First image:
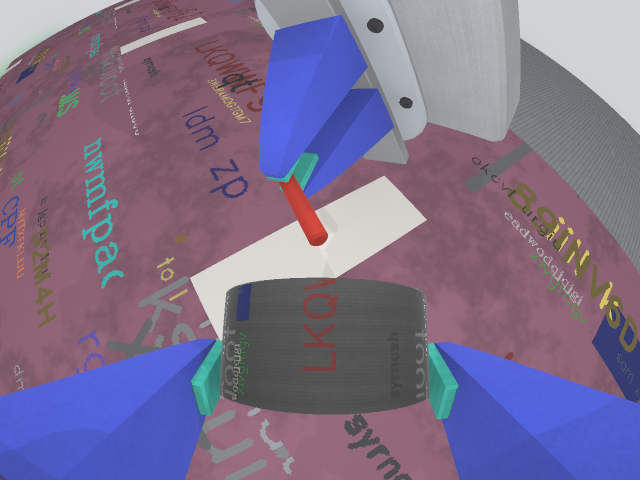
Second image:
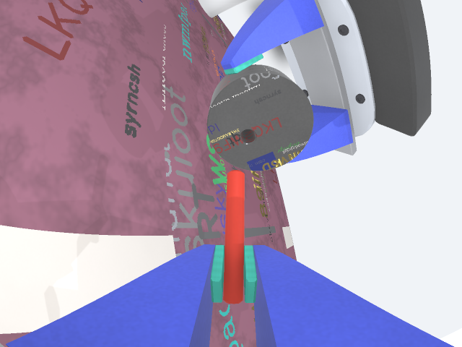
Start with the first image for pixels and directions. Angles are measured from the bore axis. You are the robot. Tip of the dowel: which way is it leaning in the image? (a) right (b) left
a

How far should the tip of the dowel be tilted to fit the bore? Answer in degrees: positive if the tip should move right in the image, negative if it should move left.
-24°

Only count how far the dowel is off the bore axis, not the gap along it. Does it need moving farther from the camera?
No.

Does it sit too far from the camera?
Yes.

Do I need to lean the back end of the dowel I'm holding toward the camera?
Yes.
